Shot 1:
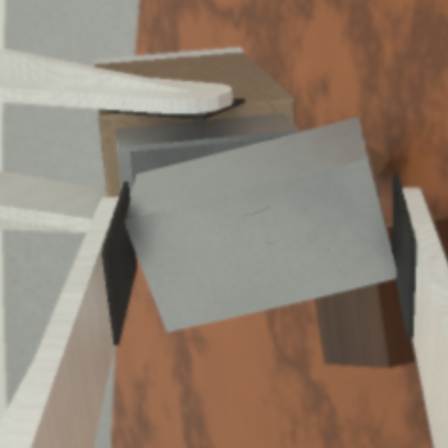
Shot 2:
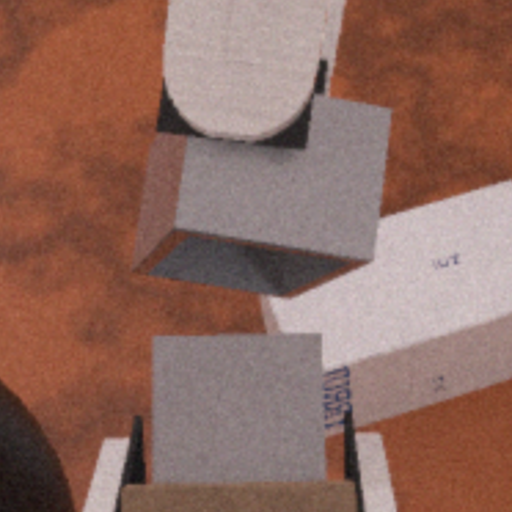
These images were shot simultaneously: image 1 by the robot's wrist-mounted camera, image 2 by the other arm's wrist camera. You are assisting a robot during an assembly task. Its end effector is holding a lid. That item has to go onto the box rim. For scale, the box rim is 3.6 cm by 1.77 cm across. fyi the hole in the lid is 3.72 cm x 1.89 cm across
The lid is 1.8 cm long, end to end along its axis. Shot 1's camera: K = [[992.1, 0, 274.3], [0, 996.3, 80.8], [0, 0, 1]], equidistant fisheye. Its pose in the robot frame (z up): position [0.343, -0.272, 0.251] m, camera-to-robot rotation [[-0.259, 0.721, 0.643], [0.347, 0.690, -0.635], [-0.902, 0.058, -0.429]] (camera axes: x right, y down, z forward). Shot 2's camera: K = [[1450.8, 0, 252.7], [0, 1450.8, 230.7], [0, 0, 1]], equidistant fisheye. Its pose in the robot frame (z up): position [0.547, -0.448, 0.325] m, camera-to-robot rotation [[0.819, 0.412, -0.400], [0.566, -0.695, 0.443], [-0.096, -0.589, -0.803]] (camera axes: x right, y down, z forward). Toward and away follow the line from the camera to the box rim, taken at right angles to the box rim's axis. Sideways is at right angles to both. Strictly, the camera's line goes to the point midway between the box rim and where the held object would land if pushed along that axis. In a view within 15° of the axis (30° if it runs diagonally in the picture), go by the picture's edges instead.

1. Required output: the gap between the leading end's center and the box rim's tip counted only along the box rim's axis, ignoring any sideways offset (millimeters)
16.7

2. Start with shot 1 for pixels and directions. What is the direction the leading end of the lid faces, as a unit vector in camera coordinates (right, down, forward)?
[0.00, -0.34, 0.94]

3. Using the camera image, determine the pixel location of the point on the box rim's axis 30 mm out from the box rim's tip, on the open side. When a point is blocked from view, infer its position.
(237, 230)

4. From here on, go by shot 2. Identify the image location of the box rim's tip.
(242, 382)

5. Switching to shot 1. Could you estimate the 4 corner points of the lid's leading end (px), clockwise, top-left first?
(137, 173), (358, 116), (387, 227), (175, 278)

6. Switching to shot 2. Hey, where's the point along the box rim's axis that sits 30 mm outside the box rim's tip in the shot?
(240, 148)

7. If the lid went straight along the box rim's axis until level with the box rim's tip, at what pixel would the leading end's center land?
(241, 398)

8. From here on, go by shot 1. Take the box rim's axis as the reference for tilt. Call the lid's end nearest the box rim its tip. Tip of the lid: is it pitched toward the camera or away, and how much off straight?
Toward, 3.2°

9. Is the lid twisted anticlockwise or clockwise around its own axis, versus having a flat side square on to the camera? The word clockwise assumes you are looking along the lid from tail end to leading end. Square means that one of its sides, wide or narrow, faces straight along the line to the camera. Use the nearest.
anticlockwise

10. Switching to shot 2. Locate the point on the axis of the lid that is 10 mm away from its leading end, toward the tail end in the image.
(250, 191)

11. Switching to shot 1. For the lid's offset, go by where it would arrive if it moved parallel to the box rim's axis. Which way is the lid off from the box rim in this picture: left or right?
right

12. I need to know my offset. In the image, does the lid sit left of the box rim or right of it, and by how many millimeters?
Right of it, 6.5 mm

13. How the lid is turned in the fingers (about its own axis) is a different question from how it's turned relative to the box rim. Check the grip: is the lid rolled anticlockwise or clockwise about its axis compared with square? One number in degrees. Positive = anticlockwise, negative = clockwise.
13.7

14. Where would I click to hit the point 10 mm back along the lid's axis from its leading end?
(263, 227)

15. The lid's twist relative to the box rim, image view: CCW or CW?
CCW

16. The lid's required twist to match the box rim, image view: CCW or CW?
CW

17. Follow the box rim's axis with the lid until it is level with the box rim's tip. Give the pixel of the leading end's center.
(247, 176)

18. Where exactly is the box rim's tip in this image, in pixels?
(213, 182)

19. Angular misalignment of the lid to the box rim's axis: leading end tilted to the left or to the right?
right

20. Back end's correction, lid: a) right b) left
a

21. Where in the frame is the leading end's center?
(263, 201)

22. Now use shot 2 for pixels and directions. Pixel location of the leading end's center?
(239, 269)

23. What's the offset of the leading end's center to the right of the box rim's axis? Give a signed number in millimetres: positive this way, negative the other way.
-0.2
